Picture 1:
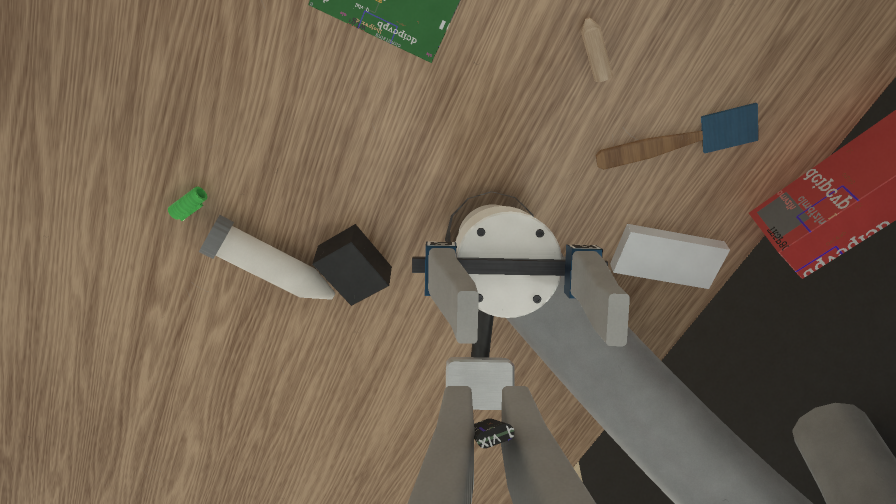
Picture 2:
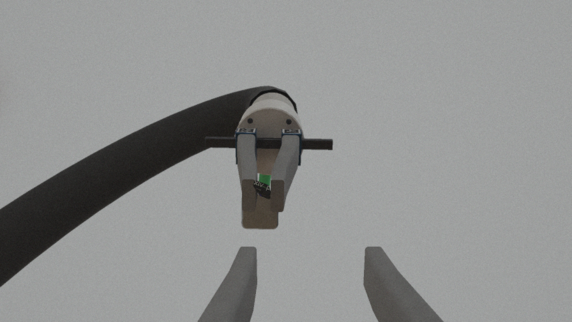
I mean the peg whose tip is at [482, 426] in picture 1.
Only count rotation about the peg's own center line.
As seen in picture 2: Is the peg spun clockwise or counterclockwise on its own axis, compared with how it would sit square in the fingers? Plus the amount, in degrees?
20° clockwise
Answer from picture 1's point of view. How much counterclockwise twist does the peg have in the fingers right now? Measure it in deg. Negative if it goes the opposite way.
+20
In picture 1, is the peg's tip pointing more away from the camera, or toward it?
Away
